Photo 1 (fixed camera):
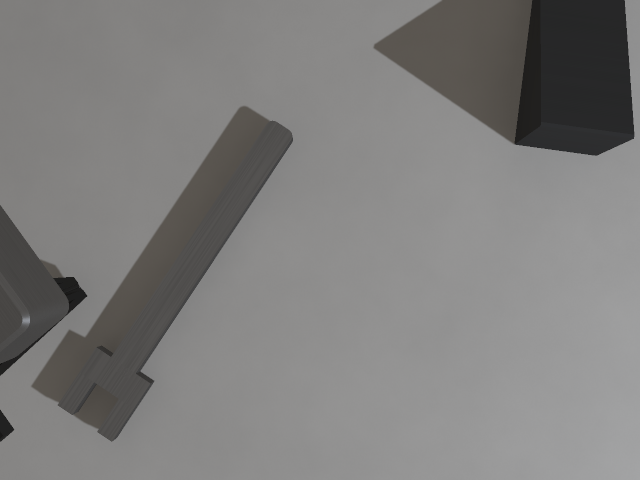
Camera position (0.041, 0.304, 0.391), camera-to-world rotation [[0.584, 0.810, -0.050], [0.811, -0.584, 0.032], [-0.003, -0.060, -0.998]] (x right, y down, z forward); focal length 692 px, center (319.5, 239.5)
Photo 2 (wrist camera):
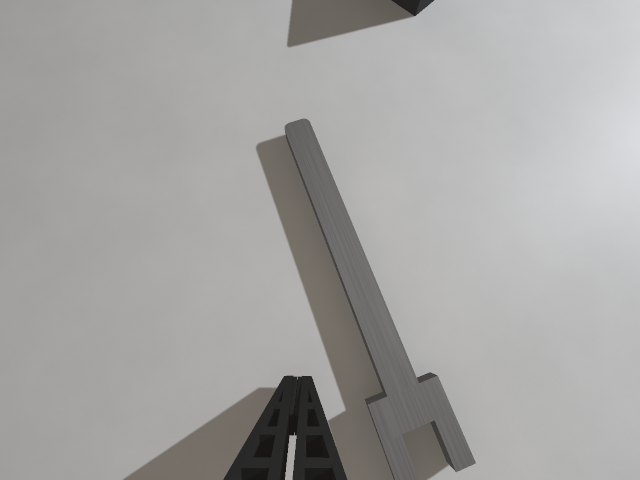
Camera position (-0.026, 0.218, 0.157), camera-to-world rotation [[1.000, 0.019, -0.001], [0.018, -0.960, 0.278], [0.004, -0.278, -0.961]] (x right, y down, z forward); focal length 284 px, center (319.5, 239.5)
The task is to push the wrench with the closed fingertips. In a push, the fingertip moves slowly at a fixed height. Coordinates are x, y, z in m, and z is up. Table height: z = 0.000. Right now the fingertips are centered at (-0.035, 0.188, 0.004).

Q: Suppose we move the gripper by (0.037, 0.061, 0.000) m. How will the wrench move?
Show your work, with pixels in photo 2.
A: The push goes from (298, 385) to (369, 263).
In photo 2, it goes mostly up.
The center of mass is at (360, 287).
The push's line passes through the center of mass.
Pushing up, through the center of mass, slides it with almost no turn.
Answer: It slides along with almost no turn.

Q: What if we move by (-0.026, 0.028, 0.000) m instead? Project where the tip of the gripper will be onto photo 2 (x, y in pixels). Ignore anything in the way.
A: (248, 324)

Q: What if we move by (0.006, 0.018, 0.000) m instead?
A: (312, 345)

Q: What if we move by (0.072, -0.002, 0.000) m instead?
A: (445, 392)

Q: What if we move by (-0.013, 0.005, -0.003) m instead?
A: (272, 372)
